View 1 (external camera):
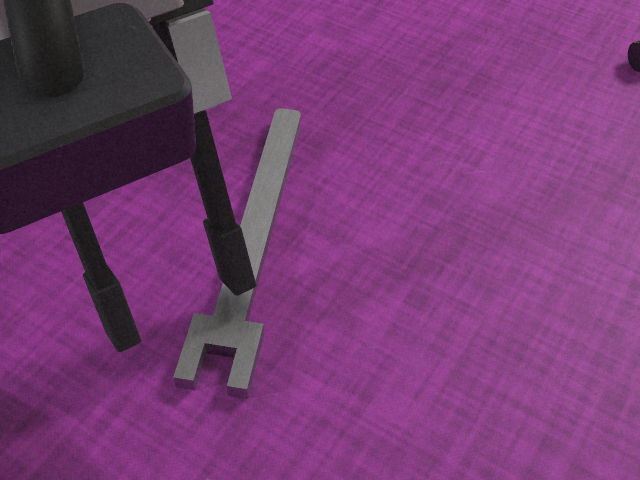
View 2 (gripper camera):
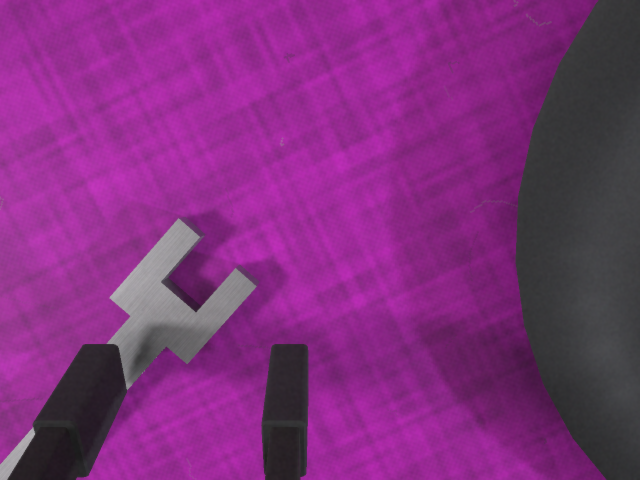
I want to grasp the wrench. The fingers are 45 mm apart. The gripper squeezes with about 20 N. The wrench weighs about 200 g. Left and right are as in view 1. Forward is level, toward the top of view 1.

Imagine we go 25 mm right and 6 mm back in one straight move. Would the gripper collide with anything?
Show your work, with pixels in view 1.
Path of the gripper's tip: (182, 308) to (238, 321)
Height above the table: 18 mm to 18 mm
Nothing is in the way.
Answer: No
